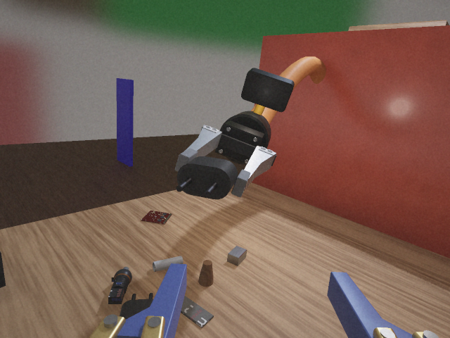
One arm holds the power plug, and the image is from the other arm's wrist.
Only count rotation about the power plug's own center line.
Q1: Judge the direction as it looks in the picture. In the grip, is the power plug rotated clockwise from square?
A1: No
